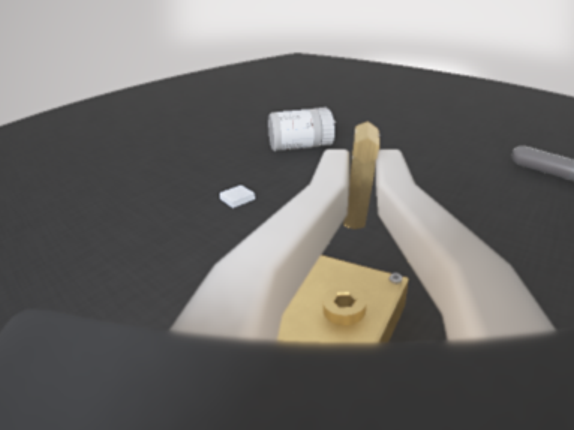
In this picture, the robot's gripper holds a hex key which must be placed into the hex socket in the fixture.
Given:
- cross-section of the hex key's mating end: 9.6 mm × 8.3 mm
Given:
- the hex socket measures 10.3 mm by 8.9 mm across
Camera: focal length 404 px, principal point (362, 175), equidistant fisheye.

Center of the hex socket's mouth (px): (344, 299)
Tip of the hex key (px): (354, 223)
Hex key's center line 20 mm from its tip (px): (361, 178)
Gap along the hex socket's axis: 43.5 mm
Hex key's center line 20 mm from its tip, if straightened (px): (355, 176)
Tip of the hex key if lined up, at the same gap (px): (345, 218)
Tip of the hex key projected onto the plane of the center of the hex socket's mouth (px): (351, 305)
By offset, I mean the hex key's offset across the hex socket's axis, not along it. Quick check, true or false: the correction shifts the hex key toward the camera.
False
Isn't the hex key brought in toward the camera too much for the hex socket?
Yes
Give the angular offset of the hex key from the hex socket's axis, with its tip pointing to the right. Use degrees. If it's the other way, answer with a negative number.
-6
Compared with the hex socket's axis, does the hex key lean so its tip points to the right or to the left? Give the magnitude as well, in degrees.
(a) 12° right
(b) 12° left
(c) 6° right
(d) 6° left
d
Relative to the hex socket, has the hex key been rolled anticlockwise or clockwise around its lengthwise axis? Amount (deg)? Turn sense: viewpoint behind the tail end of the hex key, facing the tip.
21° anticlockwise
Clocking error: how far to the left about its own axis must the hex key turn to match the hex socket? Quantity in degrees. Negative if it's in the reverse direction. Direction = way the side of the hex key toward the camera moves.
21
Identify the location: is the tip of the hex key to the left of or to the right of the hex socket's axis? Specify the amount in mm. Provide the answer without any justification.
3.2 mm right
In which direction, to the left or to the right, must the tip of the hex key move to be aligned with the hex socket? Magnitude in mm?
3.2 mm left
